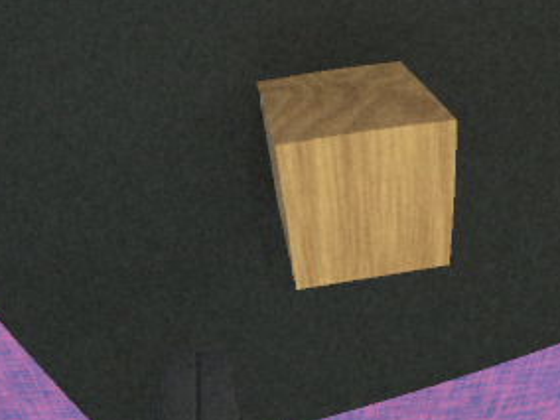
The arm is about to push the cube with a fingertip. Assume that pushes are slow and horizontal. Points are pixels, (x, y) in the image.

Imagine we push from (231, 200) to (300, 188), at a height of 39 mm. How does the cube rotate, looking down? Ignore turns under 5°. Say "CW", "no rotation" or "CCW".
no rotation
